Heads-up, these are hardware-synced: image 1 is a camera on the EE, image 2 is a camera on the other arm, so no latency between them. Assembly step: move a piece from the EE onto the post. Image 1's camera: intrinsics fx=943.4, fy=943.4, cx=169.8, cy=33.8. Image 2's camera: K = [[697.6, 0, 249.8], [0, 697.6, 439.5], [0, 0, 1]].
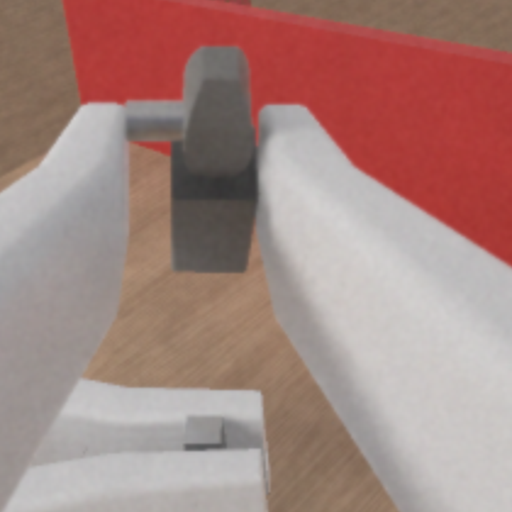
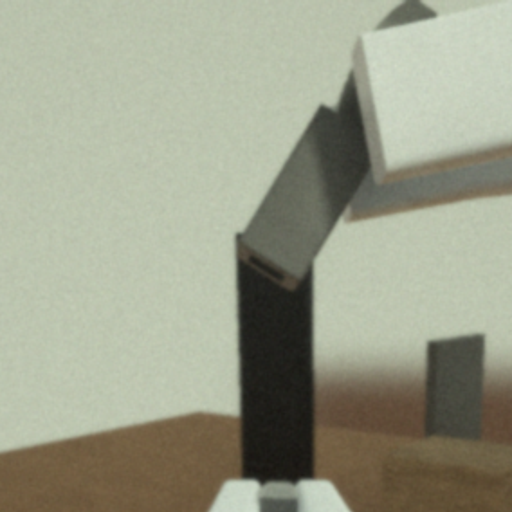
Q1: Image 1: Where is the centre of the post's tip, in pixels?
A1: [202, 422]
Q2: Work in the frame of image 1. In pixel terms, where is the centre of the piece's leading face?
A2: [208, 237]
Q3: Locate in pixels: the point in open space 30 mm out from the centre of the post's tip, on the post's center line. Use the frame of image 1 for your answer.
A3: [177, 263]
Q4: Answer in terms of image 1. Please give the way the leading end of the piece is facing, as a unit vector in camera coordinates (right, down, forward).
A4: [0.00, 0.59, 0.81]
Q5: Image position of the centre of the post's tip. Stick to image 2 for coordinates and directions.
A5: [278, 484]
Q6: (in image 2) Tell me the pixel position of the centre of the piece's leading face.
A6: [266, 268]
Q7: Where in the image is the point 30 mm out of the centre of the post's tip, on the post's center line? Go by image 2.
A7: [279, 286]
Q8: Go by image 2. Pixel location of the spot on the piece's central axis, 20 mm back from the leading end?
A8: [335, 154]
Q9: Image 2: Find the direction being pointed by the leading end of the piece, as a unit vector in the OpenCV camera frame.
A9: [-0.52, 0.85, 0.03]
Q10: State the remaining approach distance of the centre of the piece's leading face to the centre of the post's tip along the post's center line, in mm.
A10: 32.7 mm
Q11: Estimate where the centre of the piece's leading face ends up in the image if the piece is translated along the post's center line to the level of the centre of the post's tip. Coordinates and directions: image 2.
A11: [265, 476]
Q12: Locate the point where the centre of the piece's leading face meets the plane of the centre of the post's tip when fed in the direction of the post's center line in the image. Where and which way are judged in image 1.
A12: [232, 412]
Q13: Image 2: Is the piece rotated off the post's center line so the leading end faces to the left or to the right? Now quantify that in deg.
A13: 31 degrees left
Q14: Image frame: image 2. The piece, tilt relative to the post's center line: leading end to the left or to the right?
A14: Left
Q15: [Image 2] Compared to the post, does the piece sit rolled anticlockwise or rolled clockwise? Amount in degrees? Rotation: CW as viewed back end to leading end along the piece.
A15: 4 degrees anticlockwise
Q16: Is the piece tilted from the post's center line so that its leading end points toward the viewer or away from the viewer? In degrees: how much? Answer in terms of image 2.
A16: 11 degrees toward
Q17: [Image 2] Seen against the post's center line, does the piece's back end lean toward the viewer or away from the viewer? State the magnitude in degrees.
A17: 11 degrees away
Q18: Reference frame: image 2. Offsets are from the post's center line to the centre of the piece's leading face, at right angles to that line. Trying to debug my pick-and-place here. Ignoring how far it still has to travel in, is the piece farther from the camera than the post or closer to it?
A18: Farther
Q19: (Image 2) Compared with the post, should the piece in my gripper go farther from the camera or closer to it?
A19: It should go closer to the camera.
